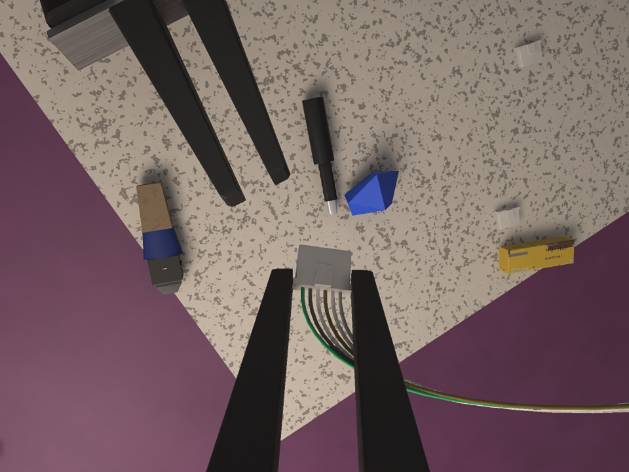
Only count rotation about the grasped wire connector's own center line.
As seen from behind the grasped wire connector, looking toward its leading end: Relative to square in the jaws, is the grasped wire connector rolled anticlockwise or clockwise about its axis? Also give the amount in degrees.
8 degrees clockwise

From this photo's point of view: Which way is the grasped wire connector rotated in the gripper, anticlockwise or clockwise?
clockwise

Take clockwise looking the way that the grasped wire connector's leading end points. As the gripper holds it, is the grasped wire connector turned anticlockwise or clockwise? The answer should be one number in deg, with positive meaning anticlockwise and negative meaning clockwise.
-8
